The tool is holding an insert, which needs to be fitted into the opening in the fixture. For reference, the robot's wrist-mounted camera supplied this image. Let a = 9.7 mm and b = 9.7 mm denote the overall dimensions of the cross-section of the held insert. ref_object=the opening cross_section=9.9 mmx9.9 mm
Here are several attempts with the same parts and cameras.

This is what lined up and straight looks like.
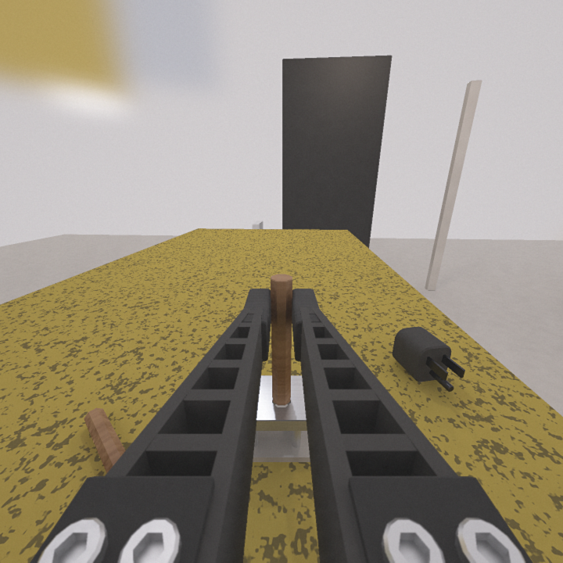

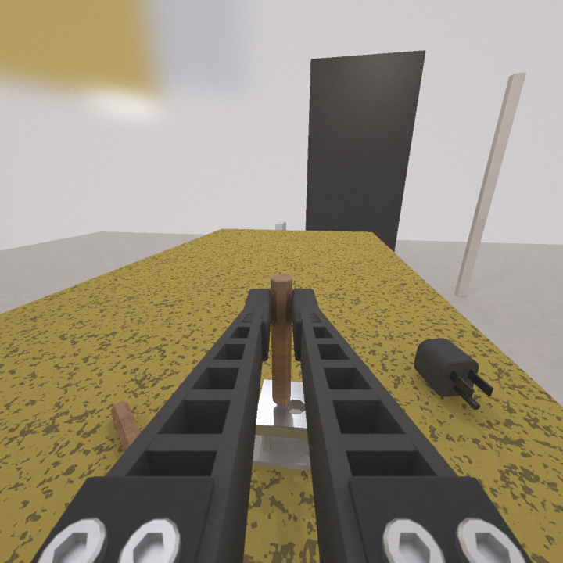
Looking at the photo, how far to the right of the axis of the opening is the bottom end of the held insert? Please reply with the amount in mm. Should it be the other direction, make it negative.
-8
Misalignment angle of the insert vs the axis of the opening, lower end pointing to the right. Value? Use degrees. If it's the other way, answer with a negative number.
0
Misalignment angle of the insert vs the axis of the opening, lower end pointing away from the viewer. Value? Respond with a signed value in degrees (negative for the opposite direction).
0
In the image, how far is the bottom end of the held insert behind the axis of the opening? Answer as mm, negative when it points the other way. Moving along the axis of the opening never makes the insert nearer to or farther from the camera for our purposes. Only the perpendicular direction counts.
+1
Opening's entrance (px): (295, 406)
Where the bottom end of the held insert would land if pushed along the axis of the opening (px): (281, 404)
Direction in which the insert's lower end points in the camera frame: [0.00, 0.94, 0.34]

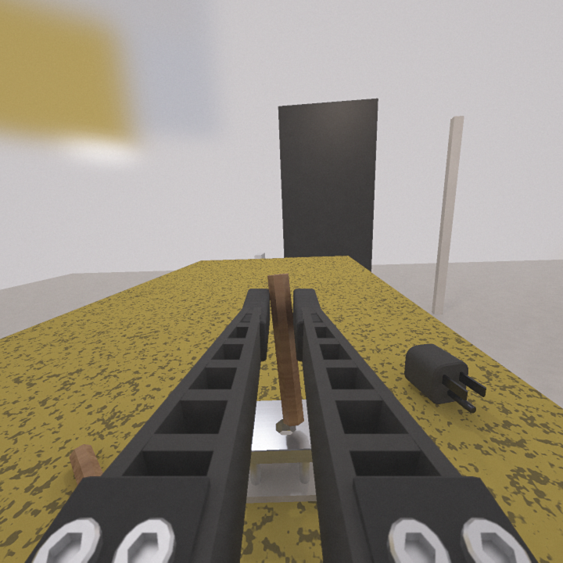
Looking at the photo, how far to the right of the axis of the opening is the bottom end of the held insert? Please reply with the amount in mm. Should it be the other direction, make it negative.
+4
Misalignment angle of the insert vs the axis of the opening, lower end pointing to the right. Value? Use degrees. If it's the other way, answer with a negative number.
+4
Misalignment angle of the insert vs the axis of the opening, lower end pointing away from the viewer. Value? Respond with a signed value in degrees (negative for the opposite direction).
-11
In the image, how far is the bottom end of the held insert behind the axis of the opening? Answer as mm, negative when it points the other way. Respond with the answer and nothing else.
-3
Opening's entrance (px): (285, 426)
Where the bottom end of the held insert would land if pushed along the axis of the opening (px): (294, 431)
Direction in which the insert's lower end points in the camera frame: [0.11, 0.99, 0.03]

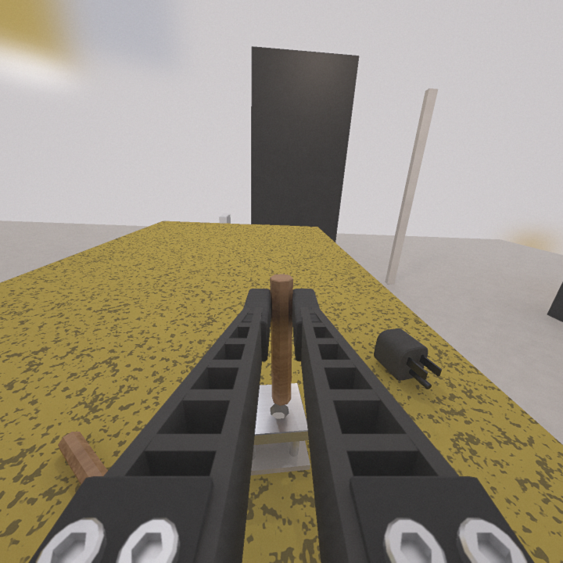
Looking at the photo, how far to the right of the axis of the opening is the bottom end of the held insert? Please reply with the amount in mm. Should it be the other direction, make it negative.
+1
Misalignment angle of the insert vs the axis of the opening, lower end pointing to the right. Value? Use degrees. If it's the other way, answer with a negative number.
+3
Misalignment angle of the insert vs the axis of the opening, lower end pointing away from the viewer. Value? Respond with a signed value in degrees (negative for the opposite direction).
-1
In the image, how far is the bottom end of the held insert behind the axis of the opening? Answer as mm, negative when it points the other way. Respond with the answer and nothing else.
+2
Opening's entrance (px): (279, 410)
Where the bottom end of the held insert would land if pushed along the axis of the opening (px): (280, 406)
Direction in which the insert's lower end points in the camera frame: [0.00, 0.94, 0.34]

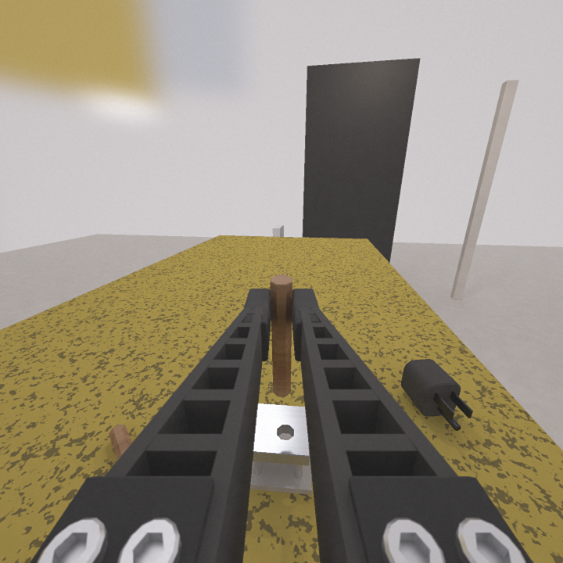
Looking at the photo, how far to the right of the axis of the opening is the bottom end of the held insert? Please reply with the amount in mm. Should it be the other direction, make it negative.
-2
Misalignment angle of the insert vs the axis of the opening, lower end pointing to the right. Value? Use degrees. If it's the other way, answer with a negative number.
0
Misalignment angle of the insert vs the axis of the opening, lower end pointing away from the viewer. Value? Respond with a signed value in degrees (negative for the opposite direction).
+7
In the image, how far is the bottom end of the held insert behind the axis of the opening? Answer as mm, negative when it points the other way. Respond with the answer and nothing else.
+6
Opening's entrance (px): (285, 432)
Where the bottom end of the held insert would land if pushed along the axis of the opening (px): (281, 422)
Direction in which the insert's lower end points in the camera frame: [0.00, 0.90, 0.45]
